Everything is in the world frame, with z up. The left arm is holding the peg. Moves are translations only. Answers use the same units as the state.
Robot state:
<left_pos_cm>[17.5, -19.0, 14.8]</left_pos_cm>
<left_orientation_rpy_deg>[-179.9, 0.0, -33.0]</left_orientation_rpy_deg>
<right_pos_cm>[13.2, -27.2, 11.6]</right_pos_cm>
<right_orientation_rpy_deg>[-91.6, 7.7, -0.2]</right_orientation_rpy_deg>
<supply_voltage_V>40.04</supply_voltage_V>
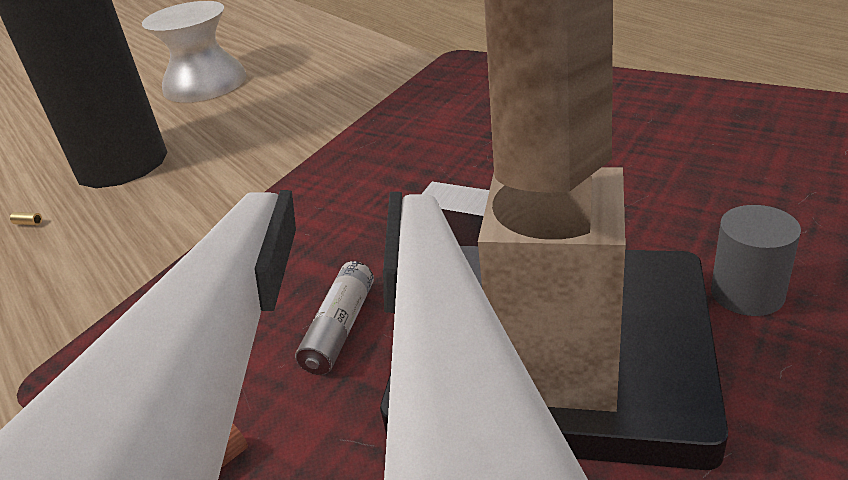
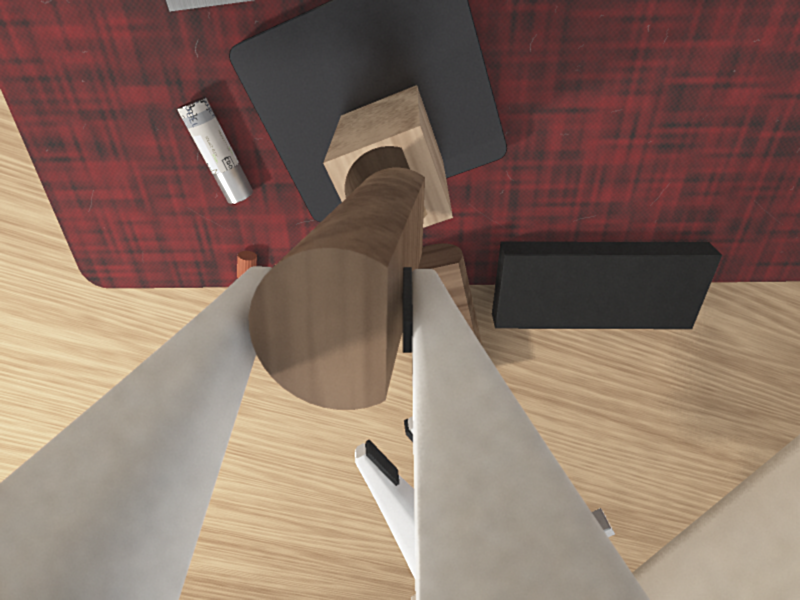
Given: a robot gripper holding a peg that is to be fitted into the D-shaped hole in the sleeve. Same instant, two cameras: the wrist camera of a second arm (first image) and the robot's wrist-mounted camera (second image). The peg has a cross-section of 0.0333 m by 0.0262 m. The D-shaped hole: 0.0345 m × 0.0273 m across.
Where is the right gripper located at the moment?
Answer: [13.2, -27.2, 11.6]
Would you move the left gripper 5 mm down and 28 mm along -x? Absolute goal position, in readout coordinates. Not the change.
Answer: [14.7, -19.0, 14.3]
